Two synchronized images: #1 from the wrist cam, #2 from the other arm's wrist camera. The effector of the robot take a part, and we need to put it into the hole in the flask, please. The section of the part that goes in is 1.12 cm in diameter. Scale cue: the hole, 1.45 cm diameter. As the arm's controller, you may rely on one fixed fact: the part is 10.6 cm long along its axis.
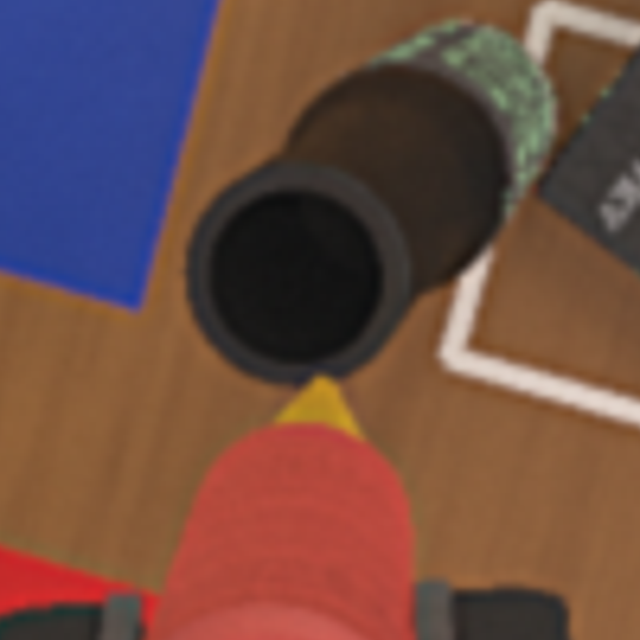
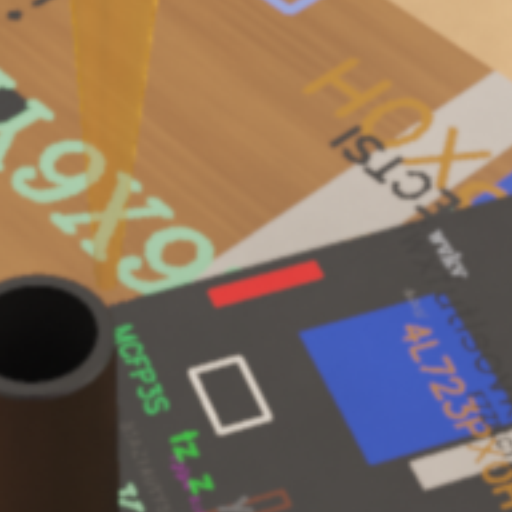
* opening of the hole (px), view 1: [295, 277]
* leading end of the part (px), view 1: [322, 392]
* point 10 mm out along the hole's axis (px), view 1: [276, 294]
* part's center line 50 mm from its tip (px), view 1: [304, 513]
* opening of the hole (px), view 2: [34, 333]
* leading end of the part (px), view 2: [106, 283]
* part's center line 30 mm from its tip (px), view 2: [112, 59]
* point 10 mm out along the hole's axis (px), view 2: [30, 274]
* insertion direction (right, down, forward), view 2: [0.01, 0.69, 0.72]
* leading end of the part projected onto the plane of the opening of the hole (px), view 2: [107, 341]
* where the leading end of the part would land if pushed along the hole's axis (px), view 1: [339, 370]
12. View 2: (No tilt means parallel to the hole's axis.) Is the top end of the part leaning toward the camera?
No
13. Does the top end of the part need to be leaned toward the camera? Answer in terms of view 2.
Yes
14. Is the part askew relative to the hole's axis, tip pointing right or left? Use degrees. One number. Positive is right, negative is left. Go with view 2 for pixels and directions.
-3
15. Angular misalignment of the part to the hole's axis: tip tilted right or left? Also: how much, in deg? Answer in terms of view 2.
left, 3 deg
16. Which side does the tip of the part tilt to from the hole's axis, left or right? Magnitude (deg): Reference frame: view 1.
left, 6 deg
